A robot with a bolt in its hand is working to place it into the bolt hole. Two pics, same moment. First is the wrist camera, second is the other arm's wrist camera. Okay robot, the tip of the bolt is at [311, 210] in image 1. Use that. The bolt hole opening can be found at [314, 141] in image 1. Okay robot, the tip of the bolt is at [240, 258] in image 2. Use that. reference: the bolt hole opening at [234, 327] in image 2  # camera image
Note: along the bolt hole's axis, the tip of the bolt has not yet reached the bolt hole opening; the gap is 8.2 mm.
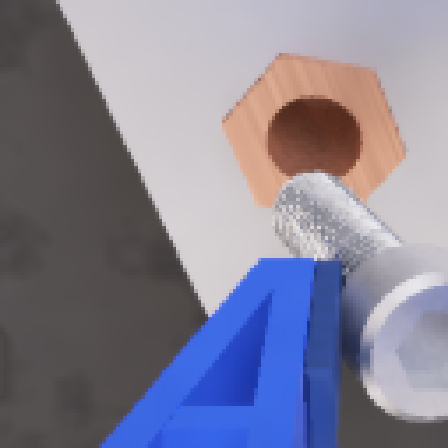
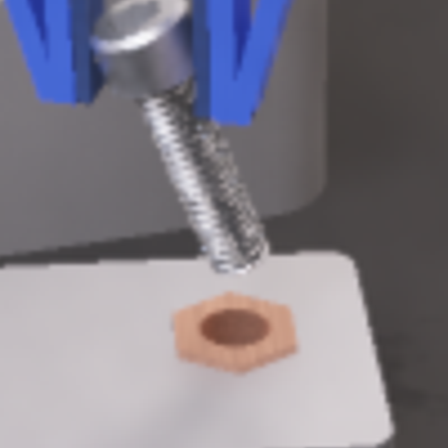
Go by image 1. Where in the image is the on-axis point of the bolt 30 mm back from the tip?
[416, 325]
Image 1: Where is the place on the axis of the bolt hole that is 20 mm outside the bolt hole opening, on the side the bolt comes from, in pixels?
[301, 233]
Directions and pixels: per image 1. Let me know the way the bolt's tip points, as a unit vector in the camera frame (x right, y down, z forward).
[-0.33, -0.36, 0.87]
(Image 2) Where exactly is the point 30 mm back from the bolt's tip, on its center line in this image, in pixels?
[152, 56]
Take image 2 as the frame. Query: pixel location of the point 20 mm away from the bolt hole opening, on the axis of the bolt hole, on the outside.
[233, 188]
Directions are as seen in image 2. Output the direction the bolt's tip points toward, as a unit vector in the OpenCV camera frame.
[0.34, 0.69, 0.63]
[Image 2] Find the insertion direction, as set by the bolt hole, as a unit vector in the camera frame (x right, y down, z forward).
[0.00, 0.76, 0.65]
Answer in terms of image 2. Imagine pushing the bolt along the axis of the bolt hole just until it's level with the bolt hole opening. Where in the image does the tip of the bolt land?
[241, 313]
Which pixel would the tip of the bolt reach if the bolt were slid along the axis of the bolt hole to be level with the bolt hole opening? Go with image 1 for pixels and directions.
[315, 174]
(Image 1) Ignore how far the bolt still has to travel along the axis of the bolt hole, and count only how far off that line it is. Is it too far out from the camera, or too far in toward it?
Too far out from the camera, 3.4 mm.
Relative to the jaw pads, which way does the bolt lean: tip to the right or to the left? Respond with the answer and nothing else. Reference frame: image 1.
Left
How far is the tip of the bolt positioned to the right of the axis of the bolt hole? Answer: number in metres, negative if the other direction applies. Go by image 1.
0.0006
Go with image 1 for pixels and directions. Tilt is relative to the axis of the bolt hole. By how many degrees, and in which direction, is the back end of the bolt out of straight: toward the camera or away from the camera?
9.8°, toward the camera
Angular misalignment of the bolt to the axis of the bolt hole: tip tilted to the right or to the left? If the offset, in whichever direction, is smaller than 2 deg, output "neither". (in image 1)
Left
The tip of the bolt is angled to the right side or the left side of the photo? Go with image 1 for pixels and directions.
It is angled to the left side.
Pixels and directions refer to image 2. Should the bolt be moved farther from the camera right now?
No
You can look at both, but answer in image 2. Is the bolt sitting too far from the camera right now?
Yes
